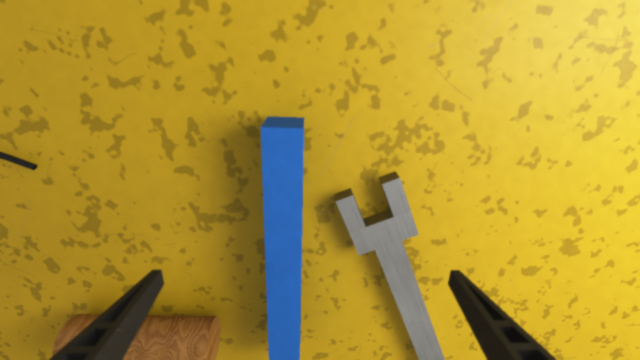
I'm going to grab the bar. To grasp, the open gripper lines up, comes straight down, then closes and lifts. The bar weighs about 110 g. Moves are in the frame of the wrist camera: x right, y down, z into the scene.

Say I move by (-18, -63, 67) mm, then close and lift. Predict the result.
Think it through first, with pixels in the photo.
Open fingertips: (189, 131) and (372, 134)
Their height above the table: 15 mm
Way in: clear.
The fingers overlap it by 14 mm from their tips.
Width at the pads: 22 mm
Once gripped, the pads press on it head-on.
Weight: about 110 g
Center of mass: (285, 253), 84 mm horizontally from the middle of where it's gripped
The pads can hold that.
Answer: It's held firmly, and lifts cleanly.

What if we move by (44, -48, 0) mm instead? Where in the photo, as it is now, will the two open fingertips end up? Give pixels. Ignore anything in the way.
(283, 146) and (566, 150)

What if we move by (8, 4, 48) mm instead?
(223, 256) and (427, 257)

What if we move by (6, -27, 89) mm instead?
(240, 193) and (404, 195)

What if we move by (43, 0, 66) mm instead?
(294, 242) and (477, 242)

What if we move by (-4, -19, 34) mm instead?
(190, 215) and (413, 216)

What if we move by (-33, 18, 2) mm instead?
(77, 323) and (361, 322)

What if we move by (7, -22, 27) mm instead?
(206, 210) and (440, 212)
